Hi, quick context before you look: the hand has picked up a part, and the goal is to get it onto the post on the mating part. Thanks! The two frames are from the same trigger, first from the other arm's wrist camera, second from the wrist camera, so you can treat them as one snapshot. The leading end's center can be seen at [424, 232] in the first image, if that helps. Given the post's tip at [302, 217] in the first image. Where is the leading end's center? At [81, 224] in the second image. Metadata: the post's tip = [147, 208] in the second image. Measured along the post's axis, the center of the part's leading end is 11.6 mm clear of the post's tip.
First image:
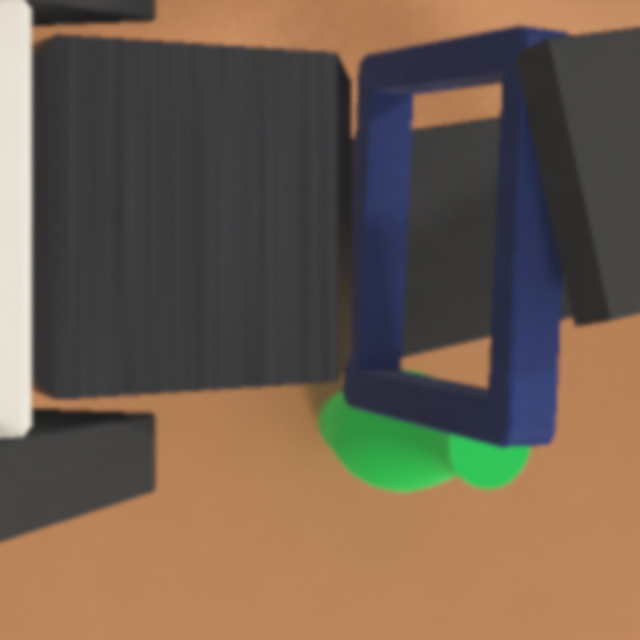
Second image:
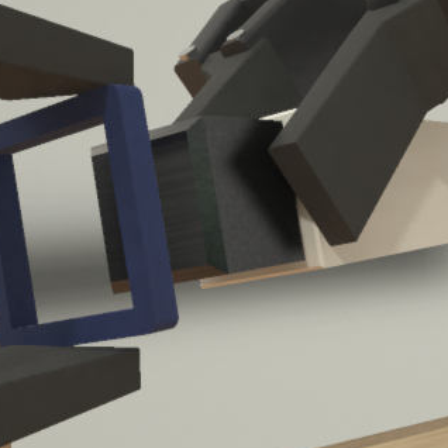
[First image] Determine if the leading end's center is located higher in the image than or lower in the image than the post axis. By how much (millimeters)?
1 mm lower

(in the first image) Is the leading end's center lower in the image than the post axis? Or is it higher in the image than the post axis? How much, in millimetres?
1 mm lower

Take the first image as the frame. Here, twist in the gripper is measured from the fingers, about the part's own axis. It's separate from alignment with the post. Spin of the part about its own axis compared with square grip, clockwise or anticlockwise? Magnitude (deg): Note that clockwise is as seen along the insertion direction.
8 degrees anticlockwise

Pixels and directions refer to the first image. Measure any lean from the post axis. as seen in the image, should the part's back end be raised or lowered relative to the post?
it should be raised.

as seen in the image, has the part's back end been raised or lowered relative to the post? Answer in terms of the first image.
it's been lowered.

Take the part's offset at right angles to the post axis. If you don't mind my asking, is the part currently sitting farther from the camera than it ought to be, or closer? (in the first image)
farther

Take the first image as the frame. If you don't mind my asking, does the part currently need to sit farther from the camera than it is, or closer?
closer
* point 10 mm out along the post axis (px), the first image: [415, 217]
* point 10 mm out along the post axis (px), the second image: [95, 212]
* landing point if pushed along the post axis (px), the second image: [142, 219]
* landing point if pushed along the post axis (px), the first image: [295, 233]
